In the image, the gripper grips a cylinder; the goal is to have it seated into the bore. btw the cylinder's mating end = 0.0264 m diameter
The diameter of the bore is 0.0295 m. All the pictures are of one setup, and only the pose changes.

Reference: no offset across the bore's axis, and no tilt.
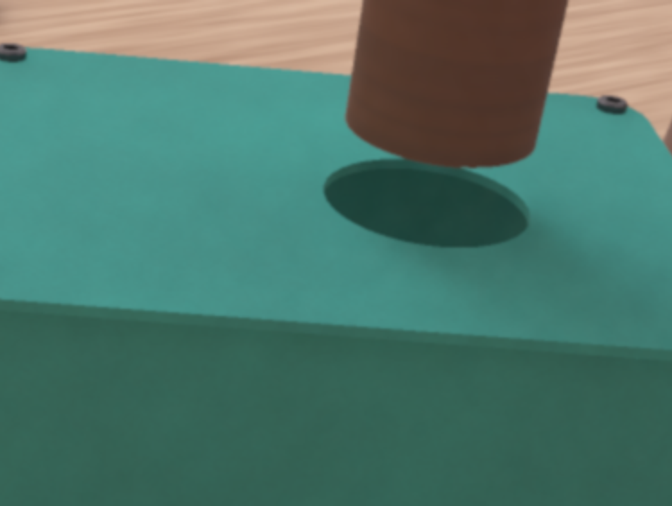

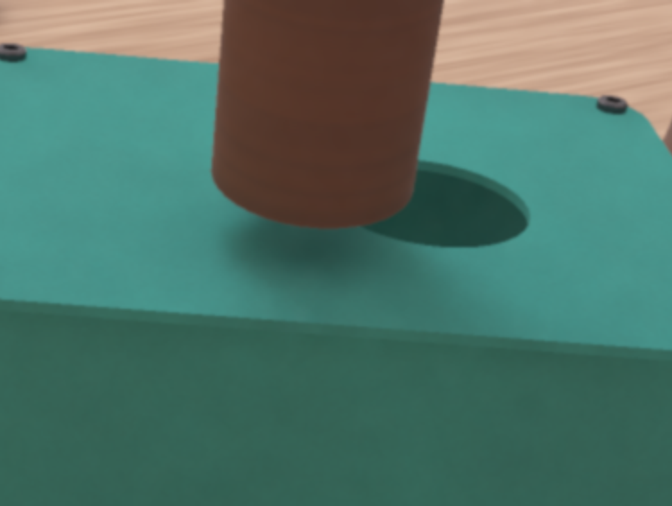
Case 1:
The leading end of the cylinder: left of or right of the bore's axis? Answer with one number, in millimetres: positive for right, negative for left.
-15.8
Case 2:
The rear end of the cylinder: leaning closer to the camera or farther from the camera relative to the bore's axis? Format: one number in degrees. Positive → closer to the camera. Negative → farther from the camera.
5
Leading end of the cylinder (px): (312, 176)
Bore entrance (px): (426, 201)

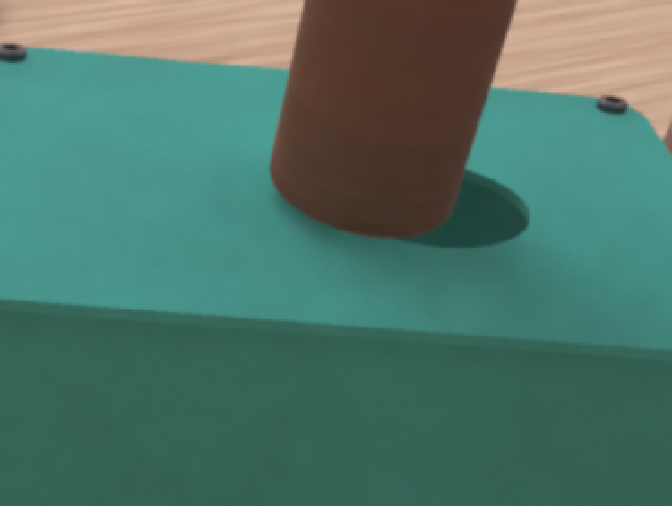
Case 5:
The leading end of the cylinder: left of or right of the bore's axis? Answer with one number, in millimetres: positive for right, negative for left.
-9.4
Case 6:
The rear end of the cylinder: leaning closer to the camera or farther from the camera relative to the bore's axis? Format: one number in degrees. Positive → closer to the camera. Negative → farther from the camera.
7
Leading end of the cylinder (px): (361, 183)
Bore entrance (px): (426, 201)

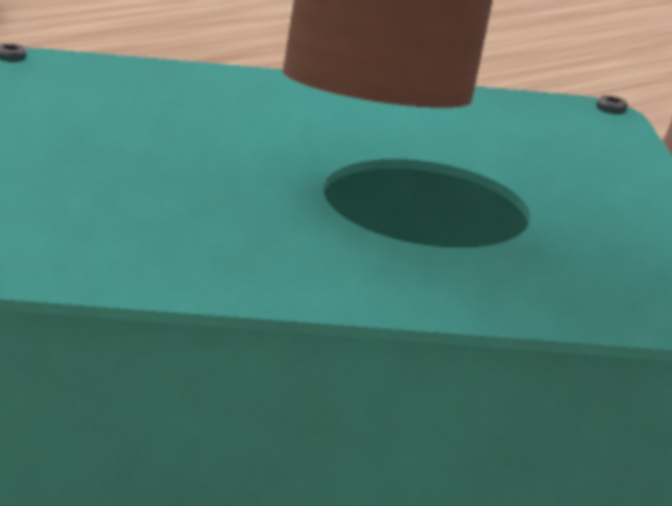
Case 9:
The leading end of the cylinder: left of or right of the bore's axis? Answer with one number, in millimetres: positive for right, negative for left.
-9.6
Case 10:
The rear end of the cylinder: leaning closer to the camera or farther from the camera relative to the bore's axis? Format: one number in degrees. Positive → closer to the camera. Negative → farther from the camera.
-10
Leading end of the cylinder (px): (377, 85)
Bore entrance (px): (426, 201)

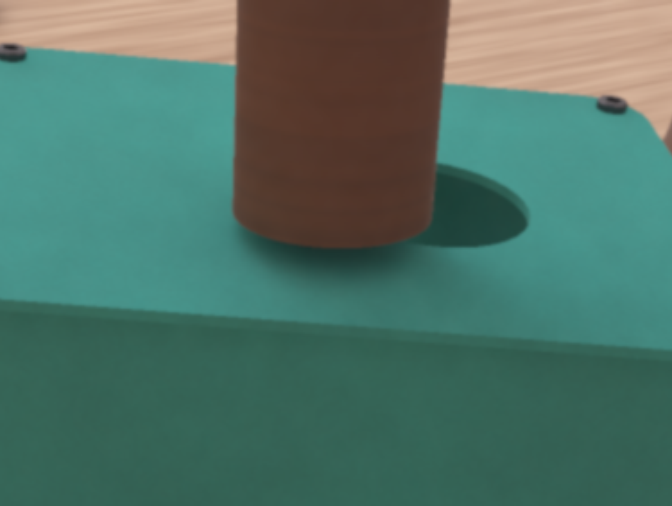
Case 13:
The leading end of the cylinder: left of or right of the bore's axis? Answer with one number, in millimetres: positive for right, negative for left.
-12.5
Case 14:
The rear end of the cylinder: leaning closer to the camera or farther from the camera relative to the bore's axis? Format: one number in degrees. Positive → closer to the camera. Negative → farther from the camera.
-4
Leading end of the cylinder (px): (331, 212)
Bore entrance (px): (426, 201)

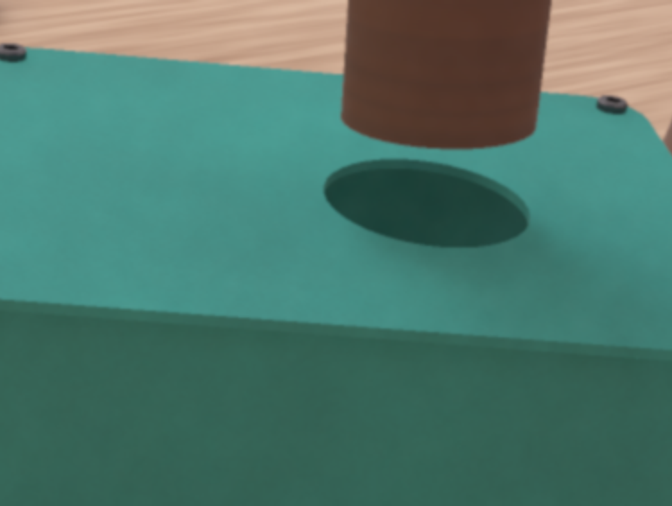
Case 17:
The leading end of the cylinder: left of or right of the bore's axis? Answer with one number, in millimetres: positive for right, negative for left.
-0.5
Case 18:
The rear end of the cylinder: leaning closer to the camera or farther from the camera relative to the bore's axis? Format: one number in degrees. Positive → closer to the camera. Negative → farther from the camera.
-4
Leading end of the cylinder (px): (437, 120)
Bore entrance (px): (426, 201)

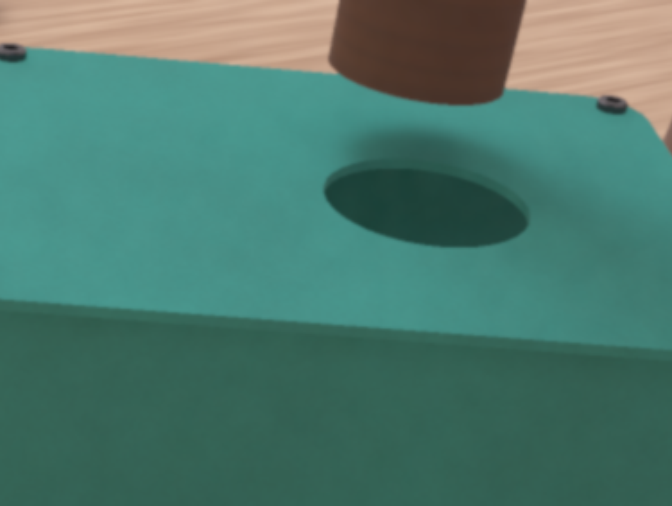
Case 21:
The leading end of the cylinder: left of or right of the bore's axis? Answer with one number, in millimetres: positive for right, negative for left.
-4.8
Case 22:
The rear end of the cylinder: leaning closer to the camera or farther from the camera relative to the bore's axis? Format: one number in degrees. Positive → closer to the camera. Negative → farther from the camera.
-3
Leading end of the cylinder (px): (415, 73)
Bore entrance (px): (426, 201)

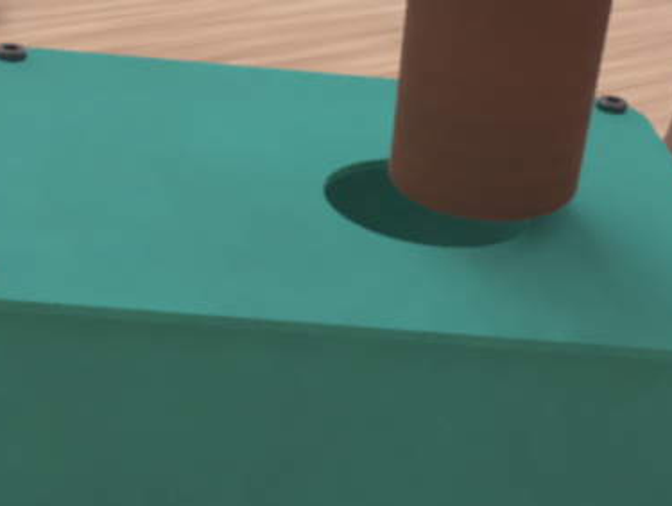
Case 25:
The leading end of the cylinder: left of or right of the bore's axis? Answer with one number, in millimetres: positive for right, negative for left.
7.0
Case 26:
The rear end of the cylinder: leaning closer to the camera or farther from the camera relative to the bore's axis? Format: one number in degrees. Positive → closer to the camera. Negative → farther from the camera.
5
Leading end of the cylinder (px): (482, 175)
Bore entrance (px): (426, 201)
